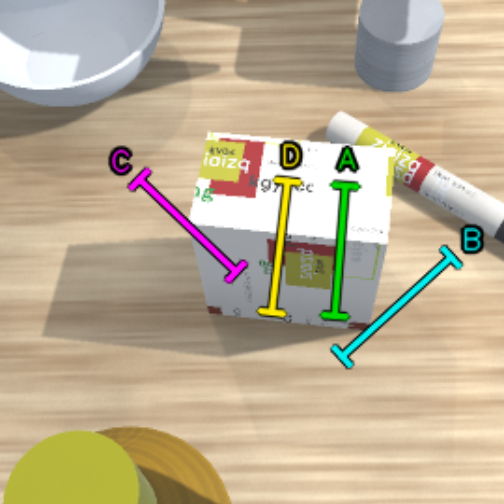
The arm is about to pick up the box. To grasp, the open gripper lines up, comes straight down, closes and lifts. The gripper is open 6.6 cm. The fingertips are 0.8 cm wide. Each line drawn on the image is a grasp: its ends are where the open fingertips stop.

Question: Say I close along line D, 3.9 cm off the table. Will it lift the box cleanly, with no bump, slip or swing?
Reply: Yes.
